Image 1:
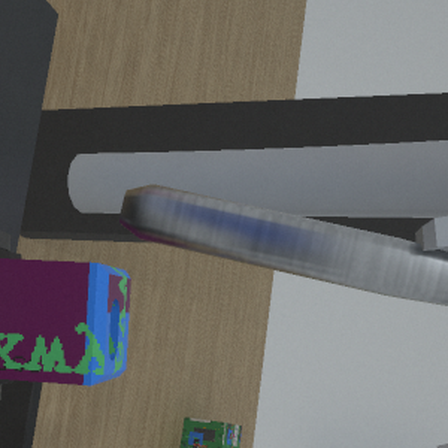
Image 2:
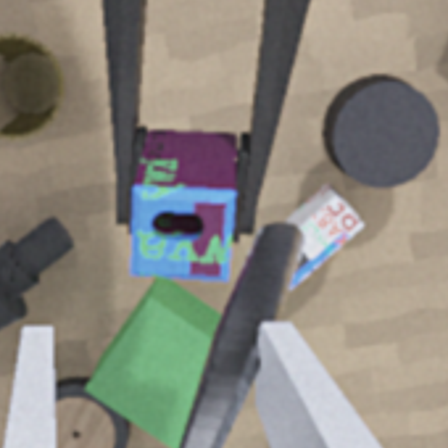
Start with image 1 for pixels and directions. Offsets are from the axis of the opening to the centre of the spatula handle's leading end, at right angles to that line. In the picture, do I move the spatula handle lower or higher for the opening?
Move it lower in the picture.
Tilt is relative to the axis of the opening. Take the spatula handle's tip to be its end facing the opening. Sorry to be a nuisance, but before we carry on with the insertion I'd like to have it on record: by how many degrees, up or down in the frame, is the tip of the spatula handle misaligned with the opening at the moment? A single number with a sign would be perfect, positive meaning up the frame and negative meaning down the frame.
+10°
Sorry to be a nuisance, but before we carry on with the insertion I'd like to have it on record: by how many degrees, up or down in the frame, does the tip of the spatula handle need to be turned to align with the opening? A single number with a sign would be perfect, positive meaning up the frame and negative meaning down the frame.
-10°
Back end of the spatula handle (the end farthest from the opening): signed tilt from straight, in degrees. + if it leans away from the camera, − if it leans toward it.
3°
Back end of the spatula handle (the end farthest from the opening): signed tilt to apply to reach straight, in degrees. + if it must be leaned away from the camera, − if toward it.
-3°
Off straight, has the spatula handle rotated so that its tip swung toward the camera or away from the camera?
Toward the camera
